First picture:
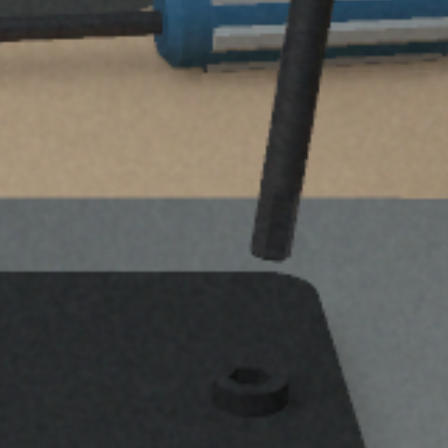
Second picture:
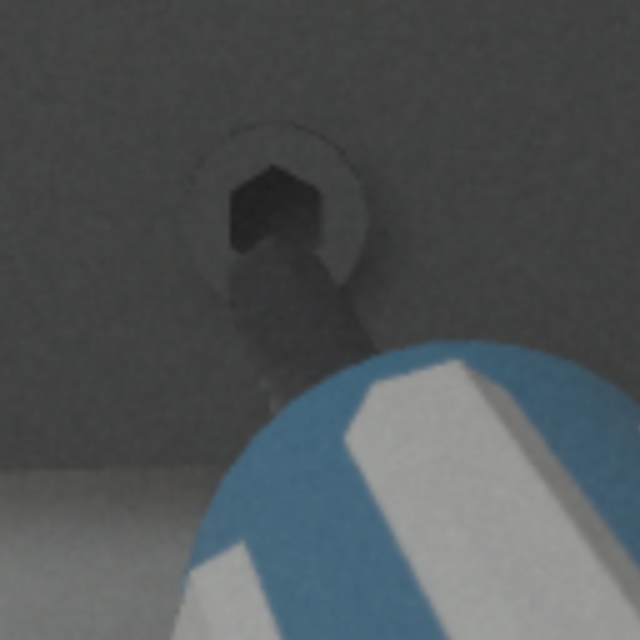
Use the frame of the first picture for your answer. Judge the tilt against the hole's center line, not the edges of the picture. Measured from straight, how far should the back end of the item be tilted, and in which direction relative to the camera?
8°, toward the camera
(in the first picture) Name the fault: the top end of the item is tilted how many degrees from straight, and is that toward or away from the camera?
8 degrees away from the camera
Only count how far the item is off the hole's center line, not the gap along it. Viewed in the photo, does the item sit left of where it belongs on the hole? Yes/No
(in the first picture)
No
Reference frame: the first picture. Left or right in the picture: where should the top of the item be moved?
Left
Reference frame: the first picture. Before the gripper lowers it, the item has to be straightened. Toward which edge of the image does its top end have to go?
Left
